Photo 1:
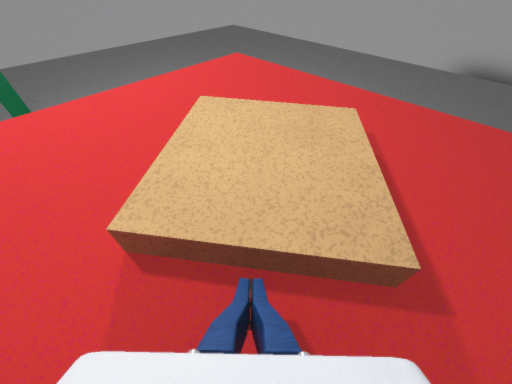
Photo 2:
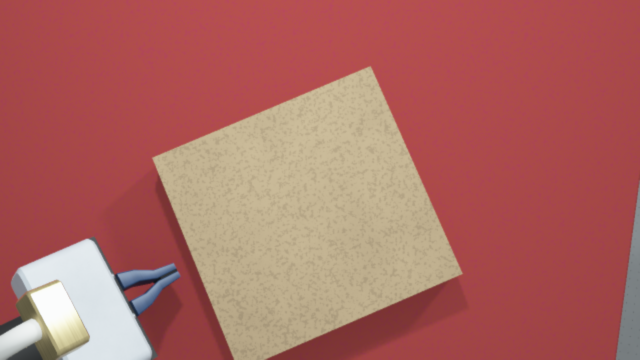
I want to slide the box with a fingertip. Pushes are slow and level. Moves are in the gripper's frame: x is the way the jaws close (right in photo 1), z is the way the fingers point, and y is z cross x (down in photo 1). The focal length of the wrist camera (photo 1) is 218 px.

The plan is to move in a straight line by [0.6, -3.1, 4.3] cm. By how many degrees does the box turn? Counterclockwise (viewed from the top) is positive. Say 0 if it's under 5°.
0

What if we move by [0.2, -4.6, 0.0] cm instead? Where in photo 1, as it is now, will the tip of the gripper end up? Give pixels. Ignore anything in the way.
[257, 214]

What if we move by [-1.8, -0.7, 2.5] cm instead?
[224, 258]
